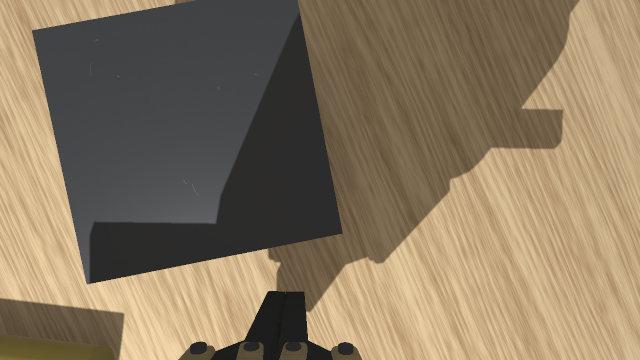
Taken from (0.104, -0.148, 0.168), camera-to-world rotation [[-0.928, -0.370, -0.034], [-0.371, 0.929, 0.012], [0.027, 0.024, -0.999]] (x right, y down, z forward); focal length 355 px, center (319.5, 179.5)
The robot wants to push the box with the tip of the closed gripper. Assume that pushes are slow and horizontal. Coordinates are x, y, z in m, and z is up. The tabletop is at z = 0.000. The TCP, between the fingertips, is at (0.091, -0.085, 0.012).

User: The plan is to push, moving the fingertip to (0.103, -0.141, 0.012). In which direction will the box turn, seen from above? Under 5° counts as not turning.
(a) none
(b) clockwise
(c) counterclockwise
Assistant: c

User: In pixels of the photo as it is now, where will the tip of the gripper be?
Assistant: (307, 186)

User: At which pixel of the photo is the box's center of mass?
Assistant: (223, 144)

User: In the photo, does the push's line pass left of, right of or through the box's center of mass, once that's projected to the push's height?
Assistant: Right of it
